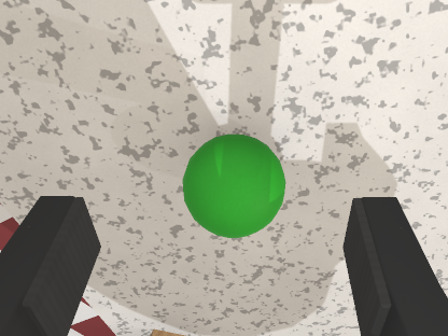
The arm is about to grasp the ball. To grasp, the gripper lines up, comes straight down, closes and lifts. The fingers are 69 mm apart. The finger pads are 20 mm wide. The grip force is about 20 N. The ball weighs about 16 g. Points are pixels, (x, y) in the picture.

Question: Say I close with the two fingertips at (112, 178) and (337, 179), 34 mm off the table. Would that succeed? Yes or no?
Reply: No
